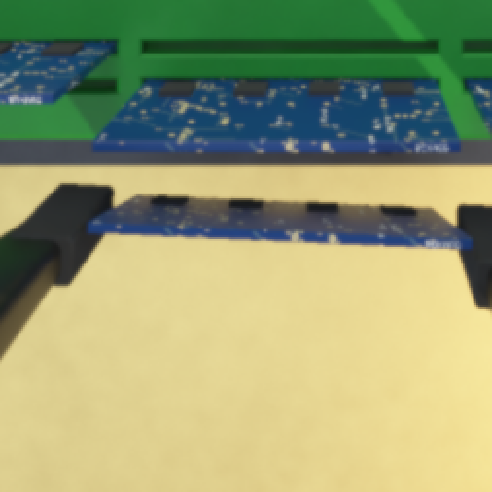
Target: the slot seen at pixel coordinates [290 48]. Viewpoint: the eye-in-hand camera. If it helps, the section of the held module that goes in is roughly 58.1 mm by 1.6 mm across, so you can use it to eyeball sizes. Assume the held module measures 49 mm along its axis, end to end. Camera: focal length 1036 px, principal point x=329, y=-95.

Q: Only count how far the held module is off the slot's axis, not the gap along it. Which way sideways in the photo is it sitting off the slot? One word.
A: left
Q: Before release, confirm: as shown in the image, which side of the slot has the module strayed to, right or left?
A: Left
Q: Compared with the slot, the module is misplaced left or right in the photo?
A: Left
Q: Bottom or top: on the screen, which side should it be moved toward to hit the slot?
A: top
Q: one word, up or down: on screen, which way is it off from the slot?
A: down
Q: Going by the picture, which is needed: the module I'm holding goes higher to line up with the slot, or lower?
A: higher
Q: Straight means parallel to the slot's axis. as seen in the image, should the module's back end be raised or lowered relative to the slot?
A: it should be lowered.
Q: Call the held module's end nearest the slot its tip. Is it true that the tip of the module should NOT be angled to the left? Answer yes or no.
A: yes
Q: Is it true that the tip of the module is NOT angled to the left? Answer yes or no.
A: no
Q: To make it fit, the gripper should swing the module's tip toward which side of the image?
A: Right
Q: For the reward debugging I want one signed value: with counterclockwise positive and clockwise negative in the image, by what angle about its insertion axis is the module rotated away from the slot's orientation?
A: -3°
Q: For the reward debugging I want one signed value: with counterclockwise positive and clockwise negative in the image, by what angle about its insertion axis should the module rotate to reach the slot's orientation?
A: 3°
